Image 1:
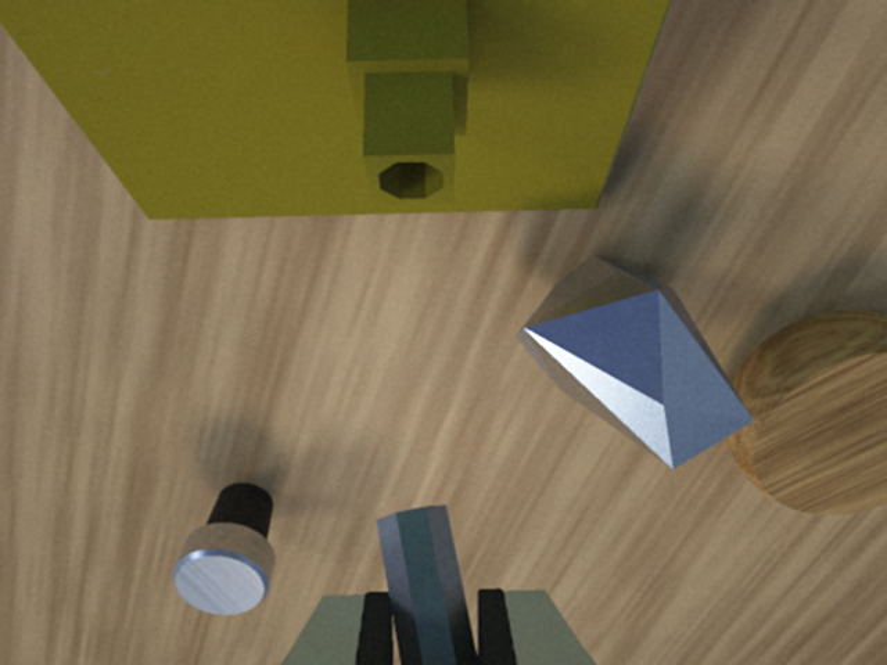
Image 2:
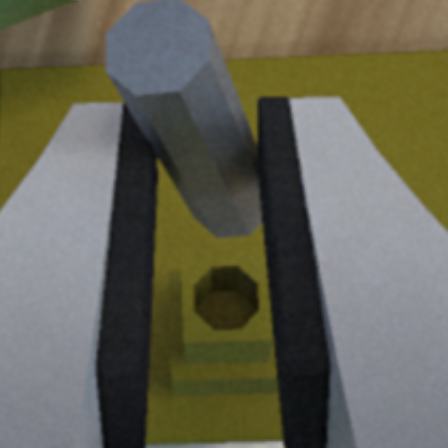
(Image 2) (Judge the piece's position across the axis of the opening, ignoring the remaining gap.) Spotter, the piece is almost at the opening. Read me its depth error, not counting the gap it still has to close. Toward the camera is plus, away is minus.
+2.5 mm
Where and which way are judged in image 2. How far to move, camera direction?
2.5 mm away from the camera.
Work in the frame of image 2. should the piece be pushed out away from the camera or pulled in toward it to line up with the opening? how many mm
pushed out away from the camera, 2.5 mm
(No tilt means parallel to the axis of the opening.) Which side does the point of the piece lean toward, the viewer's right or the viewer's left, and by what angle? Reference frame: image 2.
The viewer's right, 10.4°
